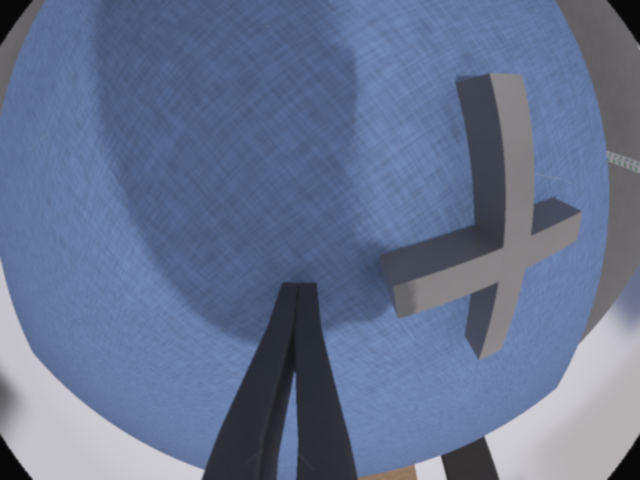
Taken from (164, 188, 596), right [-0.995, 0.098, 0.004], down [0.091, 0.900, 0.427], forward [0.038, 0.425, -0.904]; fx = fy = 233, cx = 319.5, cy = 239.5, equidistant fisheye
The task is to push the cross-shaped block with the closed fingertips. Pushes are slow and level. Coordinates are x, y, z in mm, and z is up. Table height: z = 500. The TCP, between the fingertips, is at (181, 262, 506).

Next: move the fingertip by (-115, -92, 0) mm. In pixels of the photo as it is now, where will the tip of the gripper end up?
(517, 108)

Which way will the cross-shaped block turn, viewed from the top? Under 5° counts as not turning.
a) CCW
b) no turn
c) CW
c
